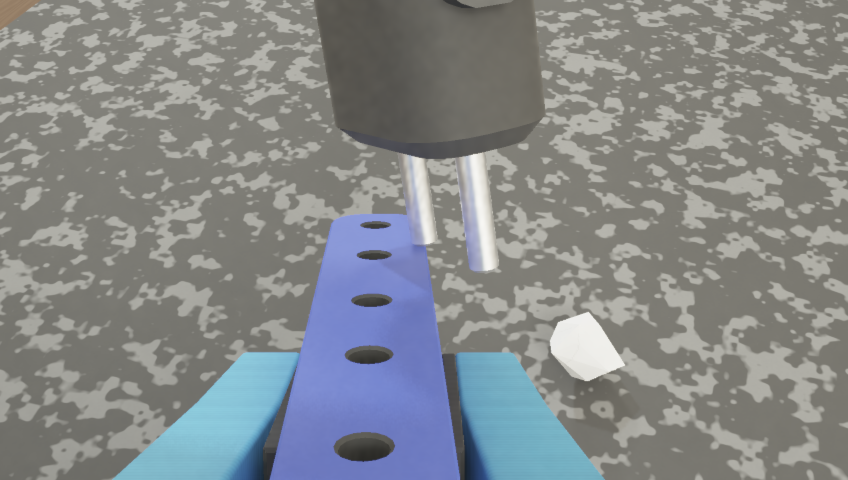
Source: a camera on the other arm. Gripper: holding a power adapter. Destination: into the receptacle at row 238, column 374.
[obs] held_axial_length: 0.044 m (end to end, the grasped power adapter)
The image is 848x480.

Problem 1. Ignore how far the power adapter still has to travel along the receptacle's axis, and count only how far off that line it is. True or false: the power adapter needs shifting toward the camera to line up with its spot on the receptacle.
False
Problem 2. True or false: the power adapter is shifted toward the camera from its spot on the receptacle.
True
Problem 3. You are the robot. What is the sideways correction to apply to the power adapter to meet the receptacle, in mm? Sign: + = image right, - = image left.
-12.6 mm
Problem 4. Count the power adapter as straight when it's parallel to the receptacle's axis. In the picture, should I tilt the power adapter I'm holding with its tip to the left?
Yes
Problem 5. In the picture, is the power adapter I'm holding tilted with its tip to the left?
No
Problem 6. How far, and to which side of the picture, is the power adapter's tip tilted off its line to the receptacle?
8° to the right
